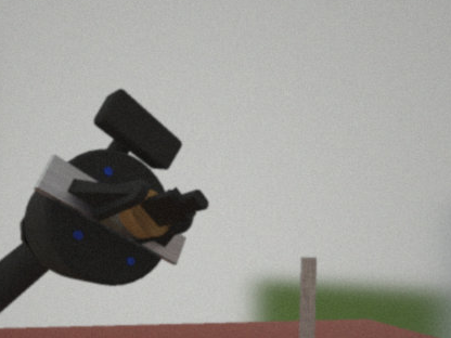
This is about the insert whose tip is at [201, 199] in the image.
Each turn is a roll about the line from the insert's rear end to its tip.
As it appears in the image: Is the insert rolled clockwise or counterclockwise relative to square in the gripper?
Clockwise

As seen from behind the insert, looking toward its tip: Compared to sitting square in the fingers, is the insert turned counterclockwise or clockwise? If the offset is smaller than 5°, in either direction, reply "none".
Counterclockwise
